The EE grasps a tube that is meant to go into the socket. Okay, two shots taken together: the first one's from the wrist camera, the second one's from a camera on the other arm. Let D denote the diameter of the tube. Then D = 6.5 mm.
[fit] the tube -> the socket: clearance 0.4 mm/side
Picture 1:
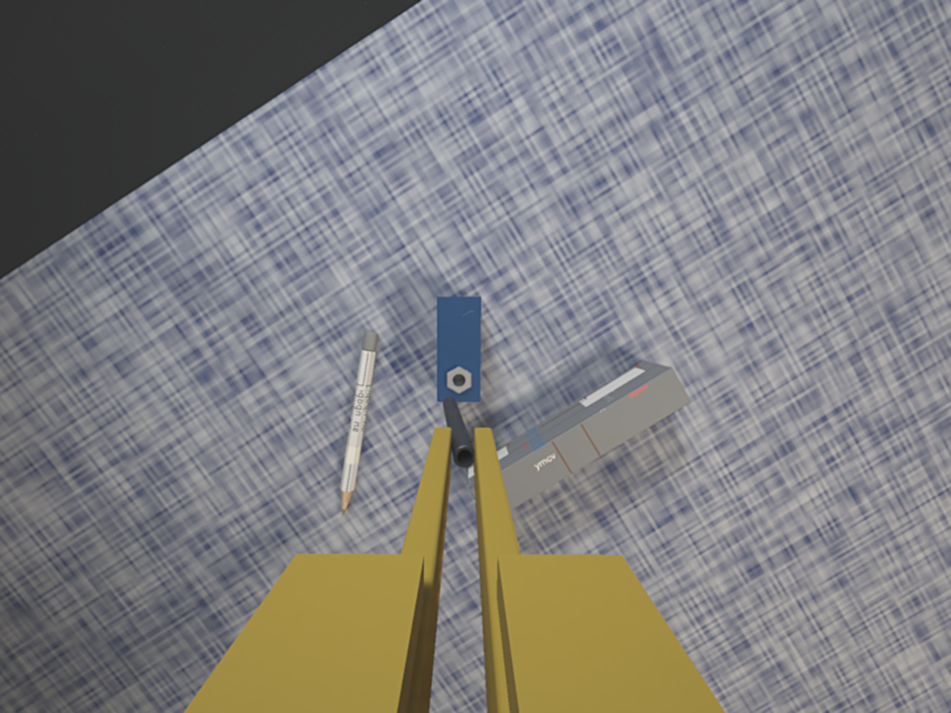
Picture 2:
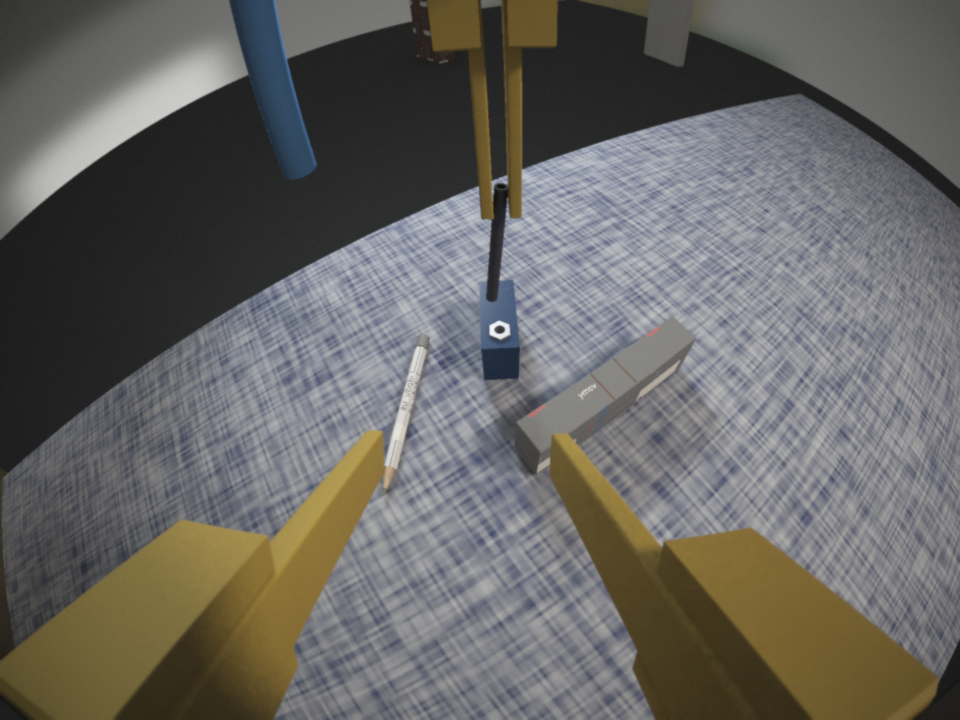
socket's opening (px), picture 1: [459, 380]
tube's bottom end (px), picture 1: [449, 403]
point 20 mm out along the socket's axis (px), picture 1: [458, 386]
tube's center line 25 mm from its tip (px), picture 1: [453, 416]
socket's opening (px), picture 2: [499, 329]
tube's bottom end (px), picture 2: [491, 297]
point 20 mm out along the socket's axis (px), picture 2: [498, 308]
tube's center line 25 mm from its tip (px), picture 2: [494, 264]
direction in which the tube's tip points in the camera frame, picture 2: [-0.04, 0.56, 0.83]
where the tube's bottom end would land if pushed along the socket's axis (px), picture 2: [493, 336]
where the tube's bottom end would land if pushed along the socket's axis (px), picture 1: [452, 389]
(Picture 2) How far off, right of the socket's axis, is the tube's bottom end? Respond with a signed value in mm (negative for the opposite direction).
-3.7
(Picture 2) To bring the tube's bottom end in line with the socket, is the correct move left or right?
right
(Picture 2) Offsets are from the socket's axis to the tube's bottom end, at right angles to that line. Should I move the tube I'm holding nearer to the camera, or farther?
I should move it farther.
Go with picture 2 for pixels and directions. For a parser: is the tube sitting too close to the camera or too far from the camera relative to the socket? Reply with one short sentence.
It is too close to the camera.
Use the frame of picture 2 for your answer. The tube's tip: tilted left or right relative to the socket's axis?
left
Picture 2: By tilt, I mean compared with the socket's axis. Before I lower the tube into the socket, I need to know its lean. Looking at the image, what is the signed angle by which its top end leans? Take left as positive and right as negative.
-5.5°
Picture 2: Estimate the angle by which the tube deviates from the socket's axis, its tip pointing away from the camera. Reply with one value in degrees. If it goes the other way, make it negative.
0.0
